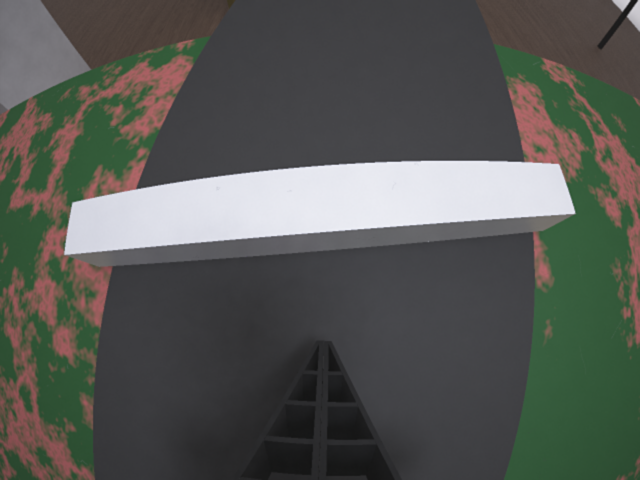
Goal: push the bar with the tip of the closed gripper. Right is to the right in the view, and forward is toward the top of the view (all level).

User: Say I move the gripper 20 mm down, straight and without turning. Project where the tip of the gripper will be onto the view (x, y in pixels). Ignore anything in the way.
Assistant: (323, 351)

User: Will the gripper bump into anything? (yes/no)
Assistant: yes
